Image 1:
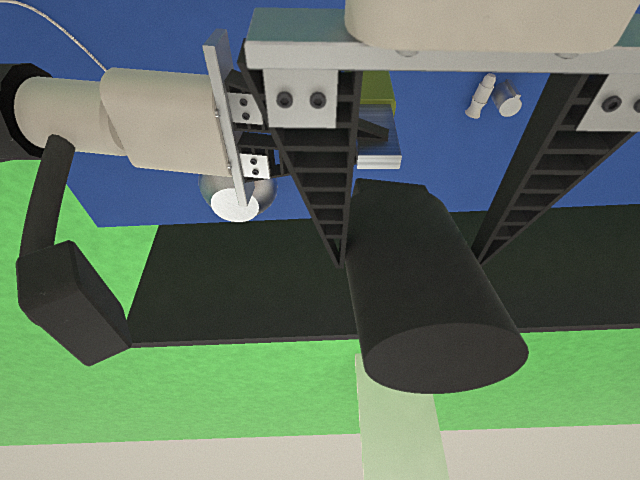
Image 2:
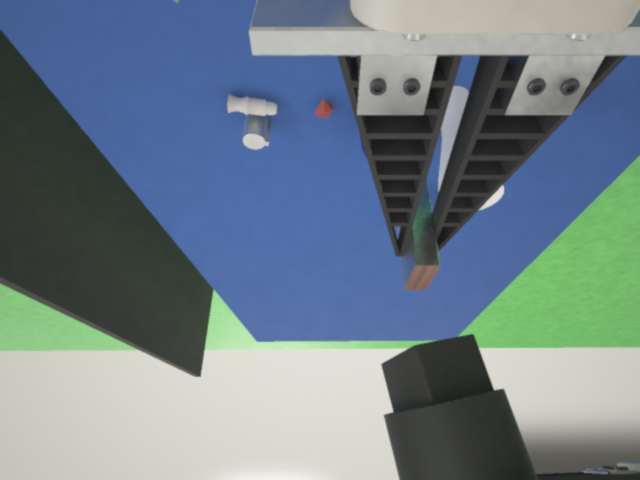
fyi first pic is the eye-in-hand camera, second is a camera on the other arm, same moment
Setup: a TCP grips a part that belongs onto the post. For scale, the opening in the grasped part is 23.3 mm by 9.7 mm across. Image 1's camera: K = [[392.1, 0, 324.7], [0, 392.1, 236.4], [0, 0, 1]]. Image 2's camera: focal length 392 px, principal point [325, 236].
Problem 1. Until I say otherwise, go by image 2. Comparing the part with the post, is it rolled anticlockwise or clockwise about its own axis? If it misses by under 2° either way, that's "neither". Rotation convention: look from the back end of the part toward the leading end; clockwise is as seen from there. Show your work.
Across its leading end, its midline runs from [394, 355] to [450, 344]
Matched to the post, that would run from [393, 356] to [452, 343]
So it's rolled about 10° clockwise
Answer: Clockwise
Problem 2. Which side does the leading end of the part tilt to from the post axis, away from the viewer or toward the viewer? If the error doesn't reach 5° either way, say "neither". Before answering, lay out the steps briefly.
If it were straight, the part would be seen about 77° from end-on
It's seen about 84° from end-on
Its back end leans 84 - 77 = 7° away from the viewer, so its leading end points toward the viewer
Answer: Toward
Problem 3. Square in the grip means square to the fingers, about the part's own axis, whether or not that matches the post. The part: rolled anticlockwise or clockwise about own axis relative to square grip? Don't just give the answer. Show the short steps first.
Across its leading end, its midline runs from [394, 355] to [450, 344]
Square in the fingers, that would run from [393, 356] to [452, 343]
So it's rolled about 8° clockwise
Answer: Clockwise
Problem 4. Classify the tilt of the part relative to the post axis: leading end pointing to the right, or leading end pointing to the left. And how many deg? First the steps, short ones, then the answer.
Leading end at [423, 350]
30 mm back along its center line: [453, 448]
If it were straight, that would be at [435, 450]
The difference has a component of 18.2 px to the right
At about 3.4 px/mm, that's 18.2 / 3.4 = 5.4 mm
Its back end leans asin(5.4 / 30) = 10° that way, so its leading end points to the left
Answer: 10° left
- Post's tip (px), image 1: [379, 162]
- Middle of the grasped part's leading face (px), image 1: [386, 199]
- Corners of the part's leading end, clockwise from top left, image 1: [356, 177], [426, 184], [413, 220], [347, 214]
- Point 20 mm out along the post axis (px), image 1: [382, 188]
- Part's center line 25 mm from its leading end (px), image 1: [397, 230]
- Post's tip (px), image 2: [421, 278]
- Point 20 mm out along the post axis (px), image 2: [428, 332]
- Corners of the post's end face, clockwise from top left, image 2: [415, 265], [441, 265], [426, 289], [403, 289]
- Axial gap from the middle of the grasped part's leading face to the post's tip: 25.8 mm
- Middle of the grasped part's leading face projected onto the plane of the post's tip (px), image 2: [414, 279]
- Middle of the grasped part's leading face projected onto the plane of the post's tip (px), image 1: [381, 165]
